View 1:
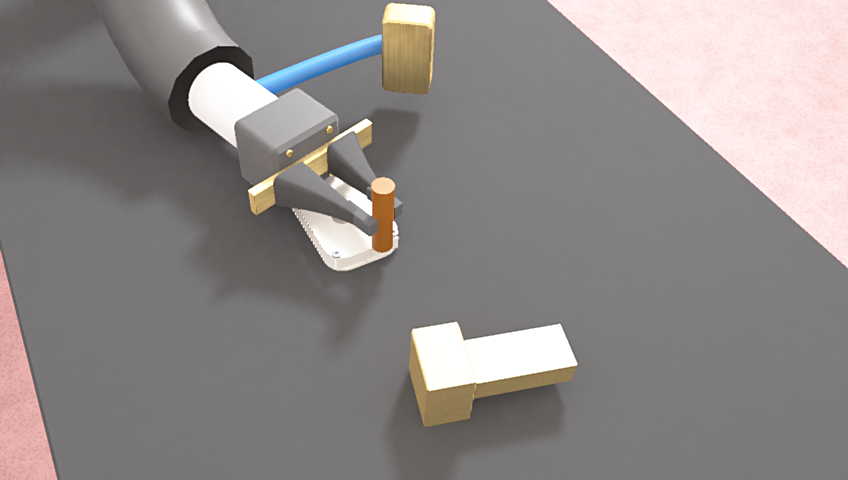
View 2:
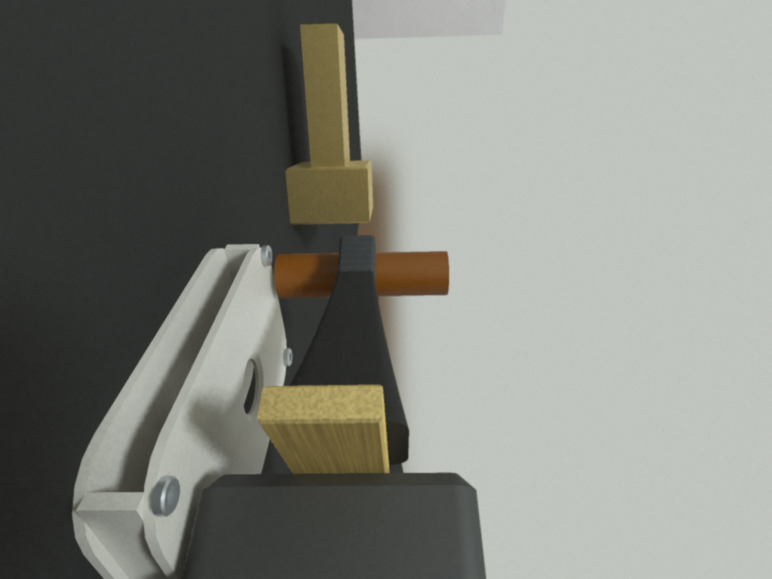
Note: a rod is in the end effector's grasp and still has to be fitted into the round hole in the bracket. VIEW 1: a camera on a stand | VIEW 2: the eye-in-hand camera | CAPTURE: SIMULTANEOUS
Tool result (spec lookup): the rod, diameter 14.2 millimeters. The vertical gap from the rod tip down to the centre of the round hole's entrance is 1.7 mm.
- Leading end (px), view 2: (279, 276)

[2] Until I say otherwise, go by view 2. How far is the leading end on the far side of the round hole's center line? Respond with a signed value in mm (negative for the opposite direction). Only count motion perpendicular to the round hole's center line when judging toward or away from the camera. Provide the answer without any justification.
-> 21.3

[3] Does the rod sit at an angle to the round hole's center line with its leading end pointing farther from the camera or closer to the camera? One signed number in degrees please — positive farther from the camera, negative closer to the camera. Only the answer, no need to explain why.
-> 0
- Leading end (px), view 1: (382, 244)

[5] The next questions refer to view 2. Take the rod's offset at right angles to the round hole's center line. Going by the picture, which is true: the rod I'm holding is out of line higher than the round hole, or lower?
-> higher
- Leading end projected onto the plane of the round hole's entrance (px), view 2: (274, 276)
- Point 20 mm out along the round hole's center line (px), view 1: (341, 193)
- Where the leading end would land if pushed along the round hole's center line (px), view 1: (382, 246)
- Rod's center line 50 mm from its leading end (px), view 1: (383, 190)
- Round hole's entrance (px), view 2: (253, 386)
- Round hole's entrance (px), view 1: (342, 214)
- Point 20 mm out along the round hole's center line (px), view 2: (327, 385)
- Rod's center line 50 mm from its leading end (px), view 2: (435, 273)
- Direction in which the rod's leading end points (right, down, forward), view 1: [-0.05, 0.66, 0.75]
